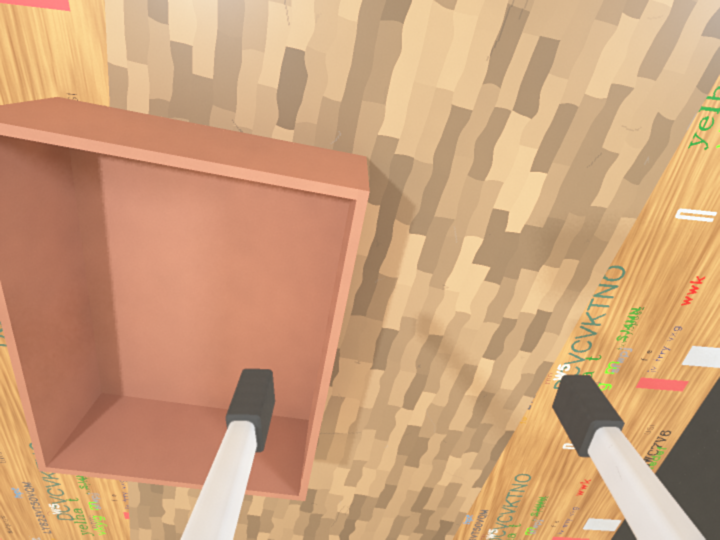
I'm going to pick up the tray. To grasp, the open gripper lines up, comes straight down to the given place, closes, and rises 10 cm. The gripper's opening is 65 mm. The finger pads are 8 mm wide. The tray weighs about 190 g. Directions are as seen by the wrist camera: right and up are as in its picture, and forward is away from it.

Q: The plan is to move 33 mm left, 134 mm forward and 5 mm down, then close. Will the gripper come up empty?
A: No.
